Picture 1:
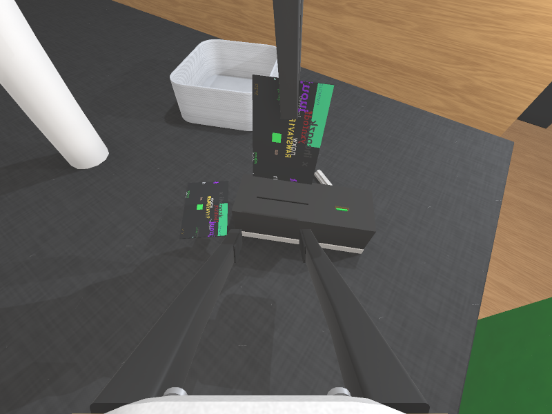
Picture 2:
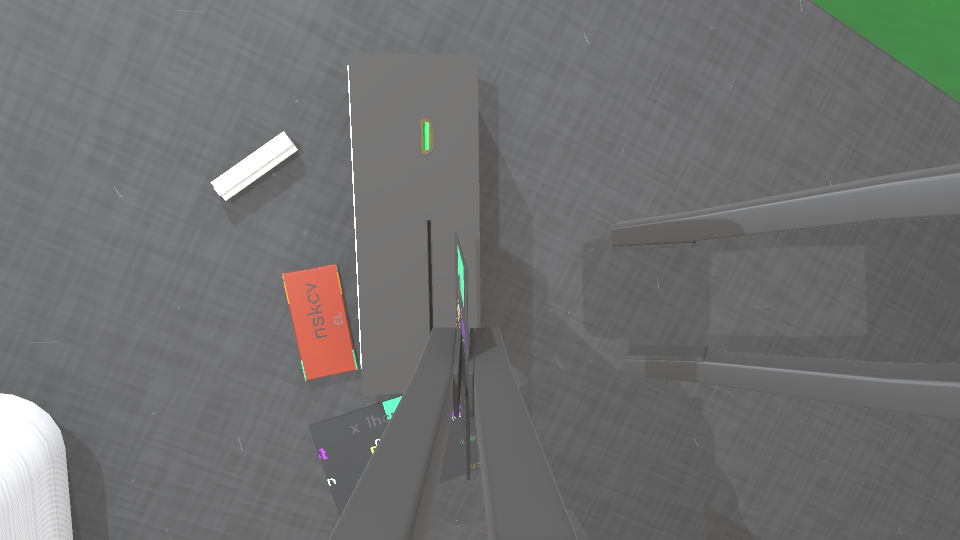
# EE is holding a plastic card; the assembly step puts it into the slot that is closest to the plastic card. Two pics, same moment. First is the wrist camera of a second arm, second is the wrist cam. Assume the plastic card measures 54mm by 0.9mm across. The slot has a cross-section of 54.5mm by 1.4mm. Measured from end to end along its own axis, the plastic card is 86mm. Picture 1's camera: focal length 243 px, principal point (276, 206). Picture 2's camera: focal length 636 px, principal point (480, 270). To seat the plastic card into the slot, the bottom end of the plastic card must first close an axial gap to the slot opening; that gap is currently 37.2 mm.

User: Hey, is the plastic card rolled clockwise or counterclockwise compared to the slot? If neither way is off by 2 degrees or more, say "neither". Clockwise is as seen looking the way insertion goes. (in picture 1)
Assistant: neither

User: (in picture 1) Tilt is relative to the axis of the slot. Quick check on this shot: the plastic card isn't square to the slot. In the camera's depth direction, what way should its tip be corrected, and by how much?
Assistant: Away from the camera, 7.3°

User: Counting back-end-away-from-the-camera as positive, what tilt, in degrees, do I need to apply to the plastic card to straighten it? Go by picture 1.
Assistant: -7.3 degrees

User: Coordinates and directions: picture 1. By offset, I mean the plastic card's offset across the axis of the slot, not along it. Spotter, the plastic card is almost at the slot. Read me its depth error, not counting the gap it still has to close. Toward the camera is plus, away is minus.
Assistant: +5.4 mm

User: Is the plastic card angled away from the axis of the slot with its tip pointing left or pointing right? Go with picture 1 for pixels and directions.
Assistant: Left

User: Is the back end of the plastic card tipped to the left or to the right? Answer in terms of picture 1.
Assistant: right
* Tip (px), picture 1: (282, 180)
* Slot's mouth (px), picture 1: (282, 200)
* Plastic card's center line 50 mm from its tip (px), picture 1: (287, 129)
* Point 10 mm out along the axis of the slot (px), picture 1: (282, 194)
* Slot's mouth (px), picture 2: (430, 283)
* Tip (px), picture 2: (457, 303)
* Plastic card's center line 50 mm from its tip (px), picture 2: (461, 338)
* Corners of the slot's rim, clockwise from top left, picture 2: (427, 223), (430, 223), (433, 342), (430, 342)
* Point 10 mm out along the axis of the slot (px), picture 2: (433, 288)
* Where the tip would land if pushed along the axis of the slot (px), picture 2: (443, 285)
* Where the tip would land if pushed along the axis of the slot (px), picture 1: (280, 204)

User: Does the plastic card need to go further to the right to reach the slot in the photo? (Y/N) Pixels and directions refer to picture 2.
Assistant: N
